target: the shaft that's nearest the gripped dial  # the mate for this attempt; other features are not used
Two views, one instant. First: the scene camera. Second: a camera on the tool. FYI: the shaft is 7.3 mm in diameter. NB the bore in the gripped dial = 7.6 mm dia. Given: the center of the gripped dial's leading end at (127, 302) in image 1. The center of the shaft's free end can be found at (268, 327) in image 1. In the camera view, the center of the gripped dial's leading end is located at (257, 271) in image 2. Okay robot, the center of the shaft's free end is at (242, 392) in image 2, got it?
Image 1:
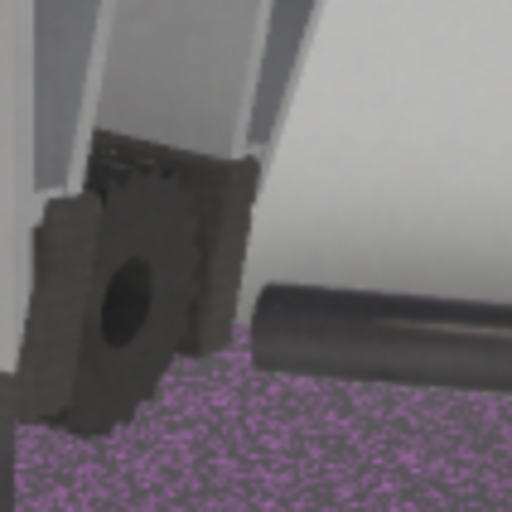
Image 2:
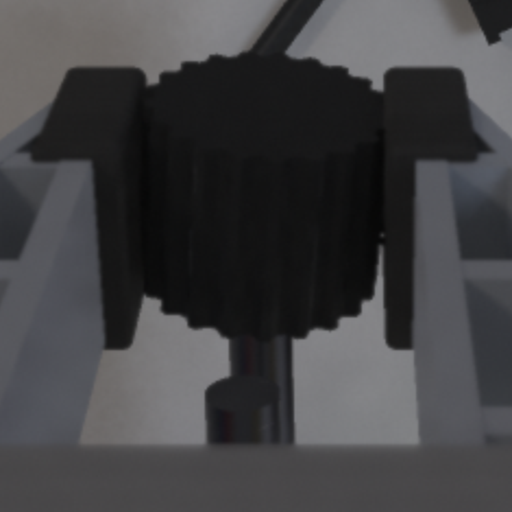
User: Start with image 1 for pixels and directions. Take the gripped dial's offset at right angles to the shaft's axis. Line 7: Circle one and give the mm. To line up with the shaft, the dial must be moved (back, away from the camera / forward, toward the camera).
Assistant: Forward, toward the camera, 2 mm

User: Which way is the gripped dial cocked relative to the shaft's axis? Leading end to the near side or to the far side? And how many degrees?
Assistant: 4 deg to the near side

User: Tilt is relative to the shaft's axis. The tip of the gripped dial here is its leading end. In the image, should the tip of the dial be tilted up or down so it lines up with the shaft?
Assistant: up
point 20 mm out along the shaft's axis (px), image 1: (30, 306)
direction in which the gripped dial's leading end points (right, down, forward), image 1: [0.94, 0.24, -0.26]
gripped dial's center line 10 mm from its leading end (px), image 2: (264, 177)
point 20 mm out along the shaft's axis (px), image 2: (235, 195)
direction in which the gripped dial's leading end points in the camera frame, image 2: [-0.09, 0.93, 0.36]
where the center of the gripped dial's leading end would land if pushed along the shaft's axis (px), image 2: (261, 395)
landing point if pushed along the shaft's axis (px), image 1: (277, 316)

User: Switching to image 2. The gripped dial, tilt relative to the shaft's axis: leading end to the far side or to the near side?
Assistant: far side
